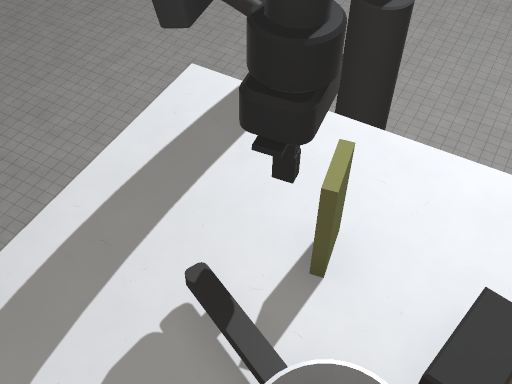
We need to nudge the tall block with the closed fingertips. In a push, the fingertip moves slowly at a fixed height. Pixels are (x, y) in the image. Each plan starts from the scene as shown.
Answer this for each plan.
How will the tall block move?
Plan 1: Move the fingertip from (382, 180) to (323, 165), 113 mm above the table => It starts to tip over.
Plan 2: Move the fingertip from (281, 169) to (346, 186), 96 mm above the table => It starts to tip over.
